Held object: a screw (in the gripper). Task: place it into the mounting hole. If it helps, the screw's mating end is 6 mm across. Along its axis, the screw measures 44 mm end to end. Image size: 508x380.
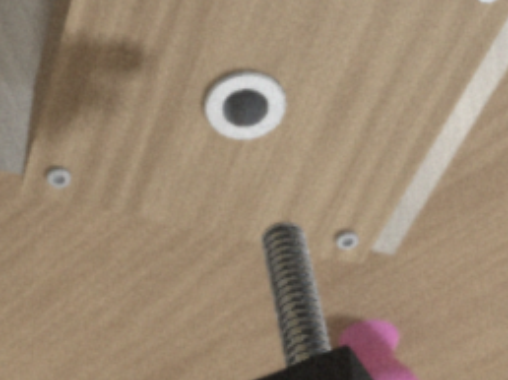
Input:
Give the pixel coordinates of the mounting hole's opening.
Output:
(245,108)

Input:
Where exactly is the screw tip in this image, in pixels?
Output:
(282,234)

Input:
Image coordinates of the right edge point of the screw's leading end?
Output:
(303,231)

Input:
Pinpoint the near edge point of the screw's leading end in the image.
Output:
(280,220)

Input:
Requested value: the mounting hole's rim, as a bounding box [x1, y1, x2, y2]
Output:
[221, 88, 268, 127]

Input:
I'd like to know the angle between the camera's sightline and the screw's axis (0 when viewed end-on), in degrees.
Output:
50 deg

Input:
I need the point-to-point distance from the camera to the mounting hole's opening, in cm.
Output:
16.8 cm

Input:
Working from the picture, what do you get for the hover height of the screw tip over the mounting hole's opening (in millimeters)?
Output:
32 mm

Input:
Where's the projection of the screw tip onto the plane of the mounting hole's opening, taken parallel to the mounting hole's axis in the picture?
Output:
(262,93)

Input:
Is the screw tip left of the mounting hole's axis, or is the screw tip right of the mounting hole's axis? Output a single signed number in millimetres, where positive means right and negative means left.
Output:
3

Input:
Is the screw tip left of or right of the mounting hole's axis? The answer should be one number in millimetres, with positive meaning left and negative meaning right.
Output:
-3

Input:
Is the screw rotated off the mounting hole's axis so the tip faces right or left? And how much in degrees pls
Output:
Left, 3 deg

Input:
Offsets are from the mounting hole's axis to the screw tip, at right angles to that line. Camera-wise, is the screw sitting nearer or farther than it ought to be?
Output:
nearer

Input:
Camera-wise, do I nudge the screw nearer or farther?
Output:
farther

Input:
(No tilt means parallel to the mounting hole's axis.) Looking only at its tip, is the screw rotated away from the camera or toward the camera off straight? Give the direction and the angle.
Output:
Toward the camera, 7°
